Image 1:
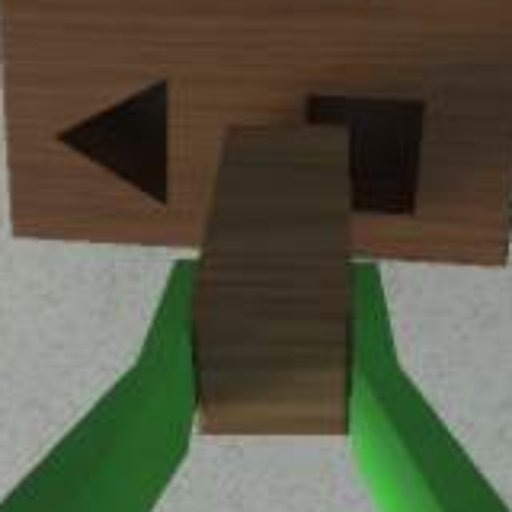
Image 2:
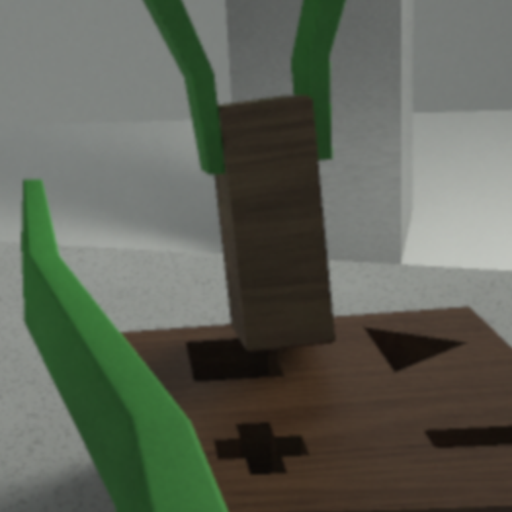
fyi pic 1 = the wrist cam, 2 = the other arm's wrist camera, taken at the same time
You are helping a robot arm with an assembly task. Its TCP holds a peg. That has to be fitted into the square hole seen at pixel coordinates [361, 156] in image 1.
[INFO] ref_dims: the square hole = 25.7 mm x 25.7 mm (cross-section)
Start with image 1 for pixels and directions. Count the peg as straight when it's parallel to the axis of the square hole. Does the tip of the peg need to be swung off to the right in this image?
Yes.
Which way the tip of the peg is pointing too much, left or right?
It points too much to the left.
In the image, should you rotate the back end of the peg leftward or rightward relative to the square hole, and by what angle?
Leftward, 2°
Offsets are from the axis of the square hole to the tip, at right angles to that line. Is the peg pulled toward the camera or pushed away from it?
pushed
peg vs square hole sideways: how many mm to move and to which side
15 mm, right
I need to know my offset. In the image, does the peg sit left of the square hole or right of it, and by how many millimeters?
Left of it, 15 mm
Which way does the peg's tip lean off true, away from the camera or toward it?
Toward
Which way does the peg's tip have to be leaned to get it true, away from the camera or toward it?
Away
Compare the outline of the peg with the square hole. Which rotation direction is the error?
Counterclockwise
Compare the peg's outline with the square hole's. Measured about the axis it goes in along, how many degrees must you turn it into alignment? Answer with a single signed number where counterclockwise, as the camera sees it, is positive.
-3 degrees
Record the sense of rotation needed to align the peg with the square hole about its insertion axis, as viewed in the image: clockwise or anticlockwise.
clockwise
